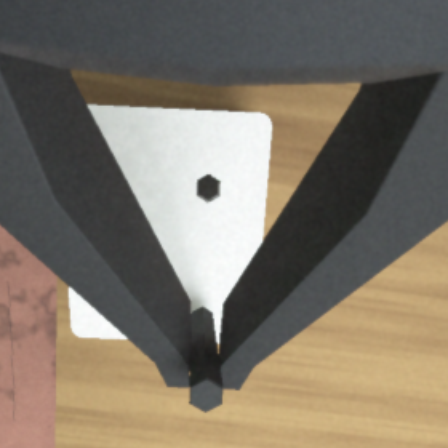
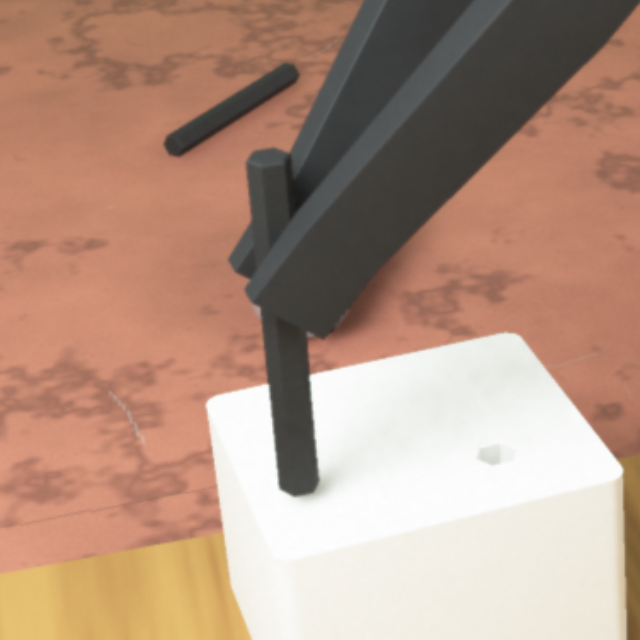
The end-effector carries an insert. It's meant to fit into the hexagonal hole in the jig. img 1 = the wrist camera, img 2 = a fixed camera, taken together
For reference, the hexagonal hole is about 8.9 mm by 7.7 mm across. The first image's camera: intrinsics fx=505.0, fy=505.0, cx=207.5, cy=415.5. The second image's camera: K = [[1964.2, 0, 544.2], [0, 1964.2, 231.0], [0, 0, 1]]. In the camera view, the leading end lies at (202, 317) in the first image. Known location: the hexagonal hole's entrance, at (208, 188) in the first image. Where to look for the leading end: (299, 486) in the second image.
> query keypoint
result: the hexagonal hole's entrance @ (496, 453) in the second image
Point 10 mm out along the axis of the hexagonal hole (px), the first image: (208, 188)
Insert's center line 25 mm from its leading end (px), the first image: (203, 337)
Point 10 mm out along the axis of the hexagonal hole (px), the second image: (494, 412)
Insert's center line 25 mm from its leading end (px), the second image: (289, 379)
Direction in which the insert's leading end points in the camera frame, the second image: [0.02, 0.89, 0.46]
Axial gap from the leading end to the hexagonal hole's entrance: 3.0 mm
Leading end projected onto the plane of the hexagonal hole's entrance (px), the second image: (300, 499)
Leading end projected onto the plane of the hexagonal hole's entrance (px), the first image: (202, 315)
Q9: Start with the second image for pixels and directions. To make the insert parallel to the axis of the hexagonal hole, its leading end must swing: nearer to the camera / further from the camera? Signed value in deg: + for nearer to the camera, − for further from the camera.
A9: 1
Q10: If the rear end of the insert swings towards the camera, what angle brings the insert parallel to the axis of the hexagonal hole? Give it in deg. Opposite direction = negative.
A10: -1
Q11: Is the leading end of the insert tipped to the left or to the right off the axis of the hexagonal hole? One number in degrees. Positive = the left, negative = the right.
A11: 1
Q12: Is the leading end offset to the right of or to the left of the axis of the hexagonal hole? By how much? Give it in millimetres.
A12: 40.1 mm left
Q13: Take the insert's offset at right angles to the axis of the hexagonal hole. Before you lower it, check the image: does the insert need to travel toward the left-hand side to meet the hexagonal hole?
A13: No
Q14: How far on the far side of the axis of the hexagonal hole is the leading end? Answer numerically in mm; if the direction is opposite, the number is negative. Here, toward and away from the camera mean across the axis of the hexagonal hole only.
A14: -10.0
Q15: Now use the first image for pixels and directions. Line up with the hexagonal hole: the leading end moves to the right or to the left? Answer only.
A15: Right
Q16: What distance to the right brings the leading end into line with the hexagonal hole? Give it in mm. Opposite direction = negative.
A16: 2.0
